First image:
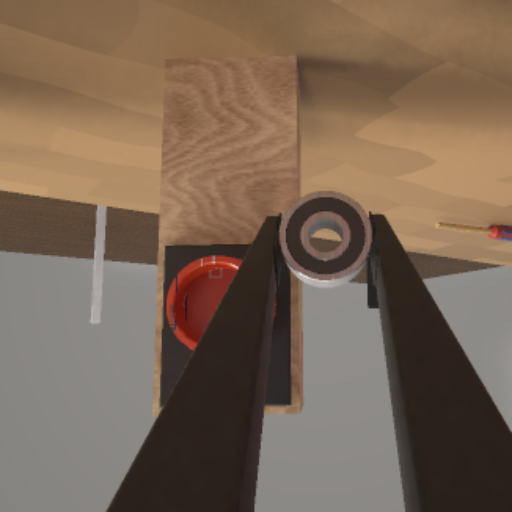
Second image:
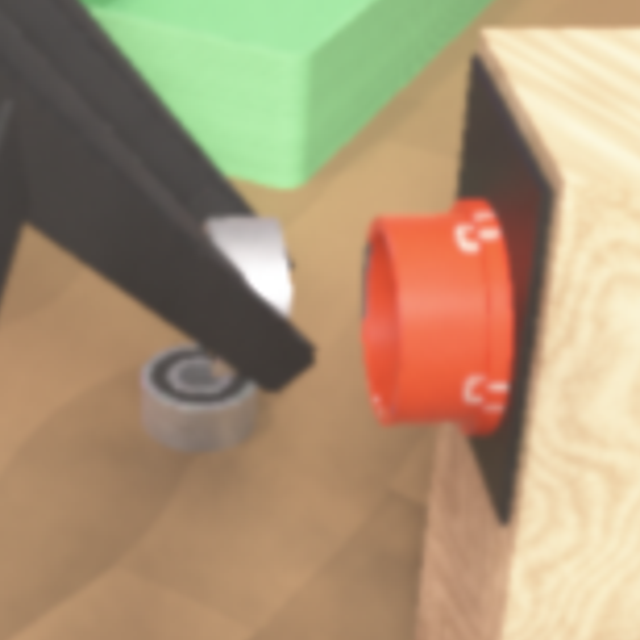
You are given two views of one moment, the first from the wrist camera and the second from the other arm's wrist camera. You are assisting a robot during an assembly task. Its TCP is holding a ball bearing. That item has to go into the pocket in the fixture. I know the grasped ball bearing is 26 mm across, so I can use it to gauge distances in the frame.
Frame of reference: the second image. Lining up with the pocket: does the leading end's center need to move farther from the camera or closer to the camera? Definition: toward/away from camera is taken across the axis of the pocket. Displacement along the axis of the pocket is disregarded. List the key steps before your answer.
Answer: The second image: leading end at [278, 294], pocket at [380, 321]
The first image: leading end at [325, 244], pocket at [215, 304]
Let g be the gap along the axis, d the offset away from the second image's camera, and s the offset downward in the second image
s ≈ -4.7 mm
In the second image it looks 17.0 mm out along the axis: 0.98 g + 0.19 d = 17.0
In the first image it looks -29.0 mm across the axis (down is positive): -0.82 d - 0.57 s = -29.0
Solving: g = 9.9 mm, d = 38.6 mm
Final answer: Closer

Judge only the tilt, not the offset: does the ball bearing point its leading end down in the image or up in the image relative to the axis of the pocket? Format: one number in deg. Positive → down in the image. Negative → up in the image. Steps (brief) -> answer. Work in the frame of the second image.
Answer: Leading end at [278, 294]
10 mm back along its center line: [219, 297]
If it were straight, that would be at [219, 296]
The difference has a component of 1.1 px down in the image
At about 6.02 px/mm, that's 1.1 / 6.02 = 0.2 mm
Its rear end leans asin(0.2 / 10) = 1° that way, so its leading end points up in the image
Final answer: -1
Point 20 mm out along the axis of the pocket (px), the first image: [199, 297]
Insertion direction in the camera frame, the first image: [0.02, 0.17, 0.99]
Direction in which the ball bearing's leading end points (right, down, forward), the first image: [0.02, 0.19, 0.98]
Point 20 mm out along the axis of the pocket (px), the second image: [246, 325]
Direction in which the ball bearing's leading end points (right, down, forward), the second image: [0.98, -0.05, 0.21]
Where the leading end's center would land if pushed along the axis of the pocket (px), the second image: [336, 292]
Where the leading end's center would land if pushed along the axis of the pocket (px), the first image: [325, 251]
